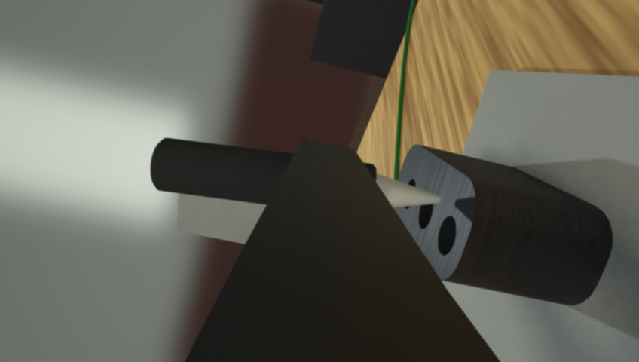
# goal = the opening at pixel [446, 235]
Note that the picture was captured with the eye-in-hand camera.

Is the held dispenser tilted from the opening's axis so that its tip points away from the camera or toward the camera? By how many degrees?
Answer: Toward, 9 degrees
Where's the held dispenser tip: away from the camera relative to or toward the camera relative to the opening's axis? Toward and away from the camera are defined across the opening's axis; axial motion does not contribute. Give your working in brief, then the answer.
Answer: Tip at [439, 199], opening at [446, 235]
Gap along the axis ≈ 3.1 mm
Pushed straight in, it lands at [450, 202]
Its miss has a component of 3.3 px away from the camera
Scale that way ≈ 1.64 px/mm
Offset = 3.3 / 1.64 = 2.0 mm
Final answer: Away
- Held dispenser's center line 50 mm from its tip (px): [252, 175]
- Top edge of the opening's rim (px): [450, 215]
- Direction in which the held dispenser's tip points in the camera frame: [0.99, 0.13, -0.03]
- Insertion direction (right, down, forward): [0.97, 0.21, 0.12]
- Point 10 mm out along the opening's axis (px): [410, 227]
